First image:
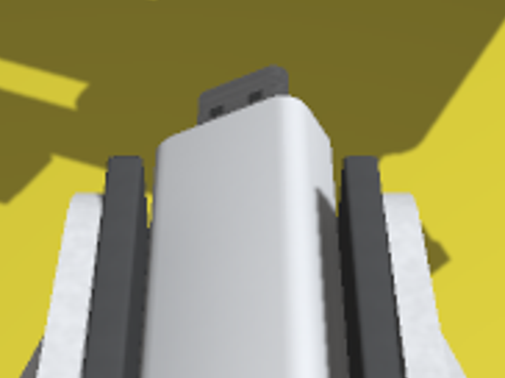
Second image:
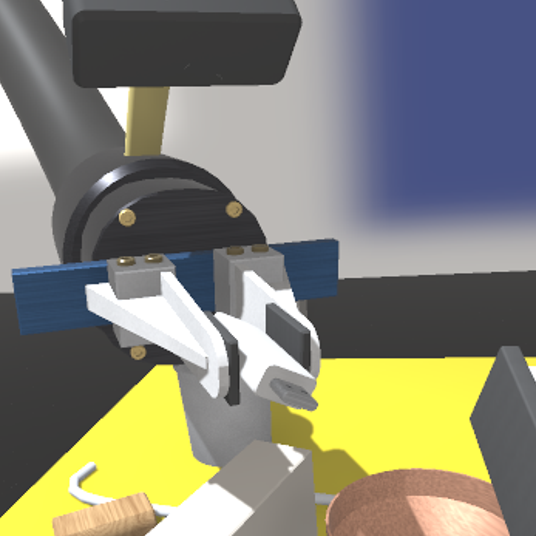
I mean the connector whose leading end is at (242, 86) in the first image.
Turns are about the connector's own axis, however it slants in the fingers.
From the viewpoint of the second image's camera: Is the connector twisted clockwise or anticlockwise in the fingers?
clockwise
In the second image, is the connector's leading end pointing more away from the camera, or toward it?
toward
